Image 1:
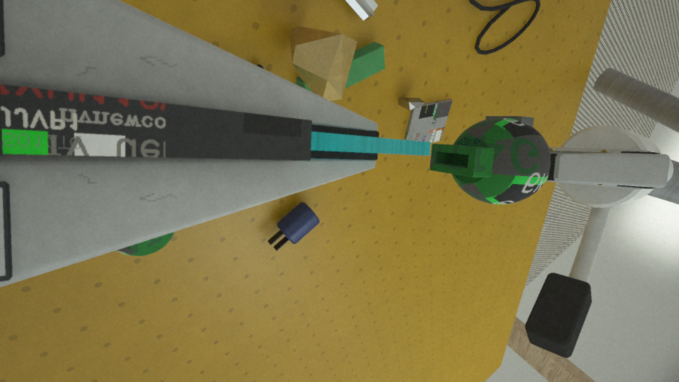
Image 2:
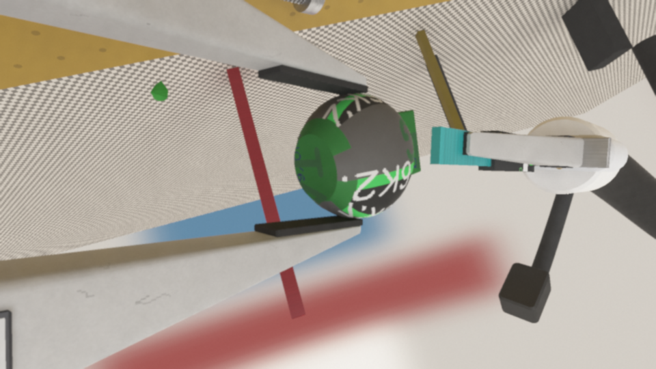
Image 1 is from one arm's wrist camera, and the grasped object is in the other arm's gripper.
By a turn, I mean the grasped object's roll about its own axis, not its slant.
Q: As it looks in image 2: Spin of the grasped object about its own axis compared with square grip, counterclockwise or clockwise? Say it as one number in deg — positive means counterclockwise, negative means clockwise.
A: +3
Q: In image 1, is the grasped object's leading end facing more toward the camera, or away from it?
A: Toward
